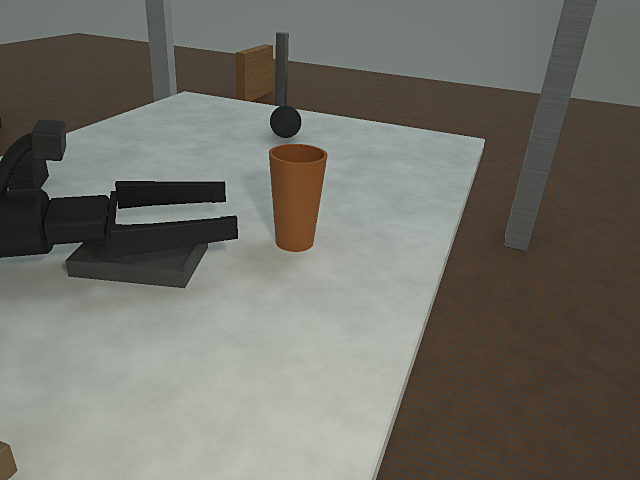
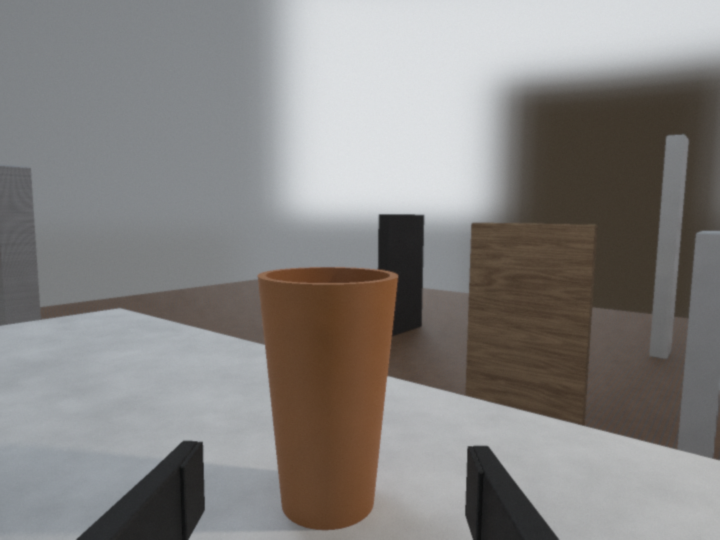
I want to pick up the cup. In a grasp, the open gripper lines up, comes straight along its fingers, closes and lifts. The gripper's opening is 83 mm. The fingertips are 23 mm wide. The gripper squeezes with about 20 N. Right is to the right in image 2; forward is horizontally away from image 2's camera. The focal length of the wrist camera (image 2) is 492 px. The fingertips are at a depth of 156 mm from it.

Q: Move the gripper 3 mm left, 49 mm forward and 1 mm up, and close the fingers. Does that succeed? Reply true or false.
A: false

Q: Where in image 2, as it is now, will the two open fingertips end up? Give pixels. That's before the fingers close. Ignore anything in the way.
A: [234, 411] and [433, 415]

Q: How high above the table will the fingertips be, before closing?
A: 55 mm

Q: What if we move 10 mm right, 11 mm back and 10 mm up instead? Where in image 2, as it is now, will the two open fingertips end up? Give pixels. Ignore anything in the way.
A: [226, 462] and [511, 467]

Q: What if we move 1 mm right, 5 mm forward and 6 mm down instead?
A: [212, 485] and [465, 490]
